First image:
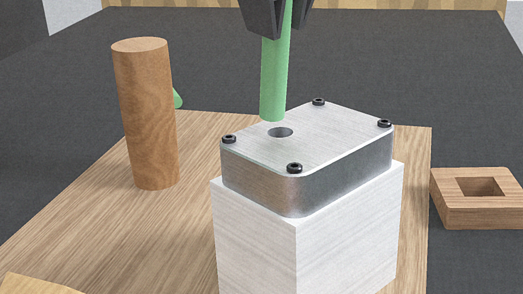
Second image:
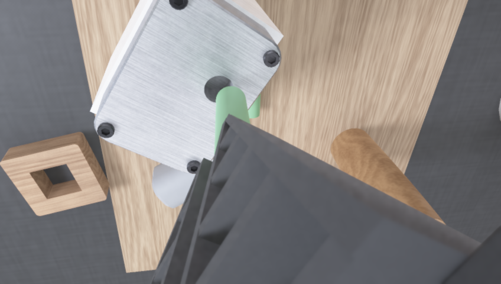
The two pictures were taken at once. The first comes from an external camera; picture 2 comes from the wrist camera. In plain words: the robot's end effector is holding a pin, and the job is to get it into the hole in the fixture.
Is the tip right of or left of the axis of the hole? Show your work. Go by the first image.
Tip at (271,115), hole at (280,132)
Gap along the axis ≈ 7.2 mm
Pushed straight in, it lands at (272,130)
Its miss has a component of 7.7 px left
Scale that way ≈ 2.31 px/mm
Offset = 7.7 / 2.31 = 3.3 mm
So: Left
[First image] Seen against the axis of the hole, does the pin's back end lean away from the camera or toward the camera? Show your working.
If it were straight, the pin would be seen about 67° from end-on
It's seen about 59° from end-on
Its back end leans 67 - 59 = 8° toward the camera, so its tip points away from the camera
So: Toward
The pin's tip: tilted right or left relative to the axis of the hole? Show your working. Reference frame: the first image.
Tip at (271,115)
30 mm back along its center line: (275,51)
If it were straight, that would be at (269,47)
The difference has a component of 5.6 px right
At about 2.47 px/mm, that's 5.6 / 2.47 = 2.3 mm
Its back end leans asin(2.3 / 30) = 4° that way, so its tip points left
So: Left
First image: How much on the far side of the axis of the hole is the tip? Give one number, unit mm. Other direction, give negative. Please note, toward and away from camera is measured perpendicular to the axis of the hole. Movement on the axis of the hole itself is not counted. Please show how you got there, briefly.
The first image: tip at (271,115), hole at (280,132)
The second image: tip at (231,100), hole at (218,89)
Let g be the gap along the axis, d the offset away from the first image's camera, and s the offset to the right in the first image
s ≈ -3.3 mm
In the first image it looks 7.4 mm out along the axis: 0.91 g + 0.41 d = 7.4
In the second image it looks 4.9 mm out along the axis: 0.44 g + 0.9 d + 0.03 s = 4.9
Solving: g = 7.2 mm, d = 2.0 mm
So: 2.0
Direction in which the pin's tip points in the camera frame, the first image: [-0.04, 0.83, 0.56]
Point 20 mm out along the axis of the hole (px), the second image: (225,115)
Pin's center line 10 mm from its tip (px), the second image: (231,110)
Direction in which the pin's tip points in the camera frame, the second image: [-0.07, -0.45, 0.89]
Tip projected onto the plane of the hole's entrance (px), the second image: (228,92)
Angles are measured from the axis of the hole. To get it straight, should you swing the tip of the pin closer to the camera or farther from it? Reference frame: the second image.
closer
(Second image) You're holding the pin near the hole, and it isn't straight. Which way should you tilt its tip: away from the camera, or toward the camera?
toward
